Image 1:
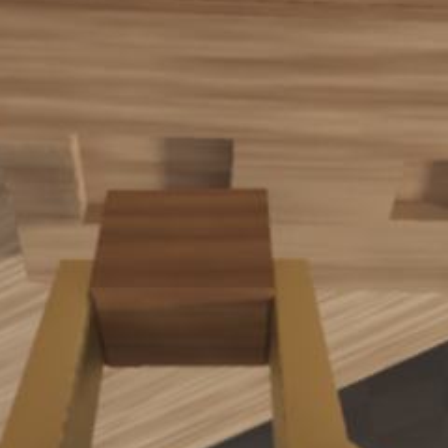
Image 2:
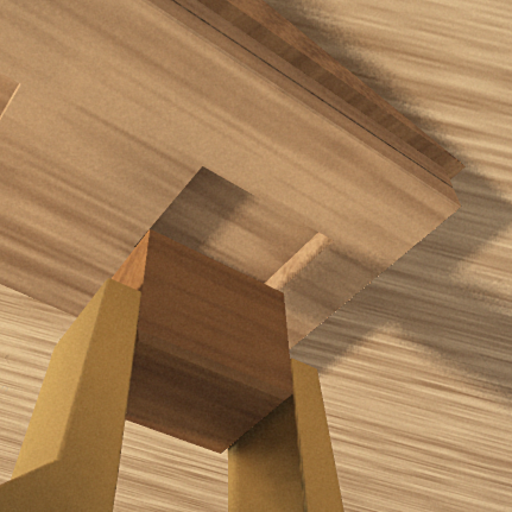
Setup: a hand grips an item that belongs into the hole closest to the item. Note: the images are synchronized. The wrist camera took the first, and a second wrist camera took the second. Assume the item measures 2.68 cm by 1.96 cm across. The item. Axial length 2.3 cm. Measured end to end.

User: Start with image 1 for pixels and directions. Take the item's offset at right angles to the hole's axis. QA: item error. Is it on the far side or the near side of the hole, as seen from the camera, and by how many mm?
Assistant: Near side, 3.9 mm
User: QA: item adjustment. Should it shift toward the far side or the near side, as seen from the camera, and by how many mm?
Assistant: Far side, 3.9 mm
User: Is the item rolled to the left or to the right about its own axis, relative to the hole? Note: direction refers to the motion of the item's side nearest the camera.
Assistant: Left
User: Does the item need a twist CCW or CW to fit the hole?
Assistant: It needs a 2° twist CW.
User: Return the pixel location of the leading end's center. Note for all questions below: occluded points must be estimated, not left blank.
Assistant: (189, 225)
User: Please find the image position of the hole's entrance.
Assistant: (153, 183)
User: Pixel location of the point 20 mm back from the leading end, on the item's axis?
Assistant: (184, 317)
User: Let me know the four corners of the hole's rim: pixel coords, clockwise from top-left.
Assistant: (68, 133), (234, 138), (229, 227), (81, 223)
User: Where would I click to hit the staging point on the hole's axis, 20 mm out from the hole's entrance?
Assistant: (144, 259)
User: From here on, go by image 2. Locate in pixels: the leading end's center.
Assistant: (189, 292)
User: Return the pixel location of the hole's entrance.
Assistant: (233, 243)
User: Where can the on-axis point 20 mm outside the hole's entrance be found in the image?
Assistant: (235, 321)
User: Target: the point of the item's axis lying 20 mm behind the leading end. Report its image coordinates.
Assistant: (184, 385)
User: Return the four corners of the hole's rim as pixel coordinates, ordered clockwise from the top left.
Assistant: (202, 166), (333, 240), (259, 308), (134, 246)
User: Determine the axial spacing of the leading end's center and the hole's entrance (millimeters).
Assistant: 14.7 mm
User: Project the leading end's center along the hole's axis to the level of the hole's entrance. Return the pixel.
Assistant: (191, 237)
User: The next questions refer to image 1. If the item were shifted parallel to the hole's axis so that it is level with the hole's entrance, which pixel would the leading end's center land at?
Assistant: (192, 172)
